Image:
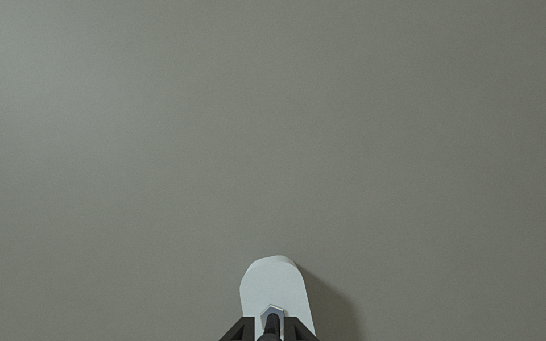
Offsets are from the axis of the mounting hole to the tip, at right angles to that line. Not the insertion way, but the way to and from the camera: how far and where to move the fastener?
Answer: 5.7 mm farther from the camera
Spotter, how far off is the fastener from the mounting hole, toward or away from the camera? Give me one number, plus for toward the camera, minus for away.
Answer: +5.7 mm
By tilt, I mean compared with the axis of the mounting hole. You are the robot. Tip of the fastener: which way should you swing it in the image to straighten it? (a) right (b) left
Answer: b
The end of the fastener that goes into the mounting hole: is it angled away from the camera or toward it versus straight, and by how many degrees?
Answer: Away from the camera, 7°
